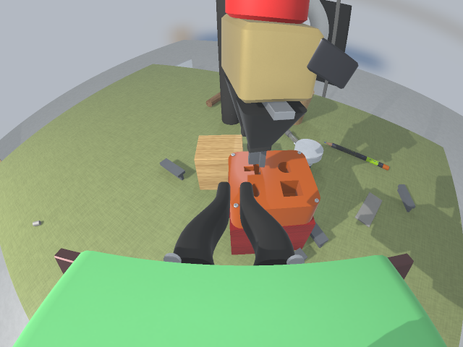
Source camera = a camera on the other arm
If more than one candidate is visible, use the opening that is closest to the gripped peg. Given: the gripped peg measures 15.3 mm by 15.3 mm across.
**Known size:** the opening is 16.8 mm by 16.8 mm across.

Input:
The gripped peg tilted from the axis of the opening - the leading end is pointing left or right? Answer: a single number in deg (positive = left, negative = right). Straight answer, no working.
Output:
1
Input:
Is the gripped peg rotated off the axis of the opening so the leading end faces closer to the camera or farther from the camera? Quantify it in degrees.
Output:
closer, 5 degrees
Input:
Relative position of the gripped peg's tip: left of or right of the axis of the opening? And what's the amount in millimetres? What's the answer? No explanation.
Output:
right, 3 mm
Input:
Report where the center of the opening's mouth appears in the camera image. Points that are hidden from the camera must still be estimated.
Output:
(252, 168)
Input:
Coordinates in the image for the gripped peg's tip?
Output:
(255, 163)
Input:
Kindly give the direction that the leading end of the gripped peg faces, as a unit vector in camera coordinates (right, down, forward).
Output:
[0.00, 0.76, 0.65]
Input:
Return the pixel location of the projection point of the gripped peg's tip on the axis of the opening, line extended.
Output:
(252, 162)
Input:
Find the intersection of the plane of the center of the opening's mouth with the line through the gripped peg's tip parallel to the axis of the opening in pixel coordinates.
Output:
(255, 169)
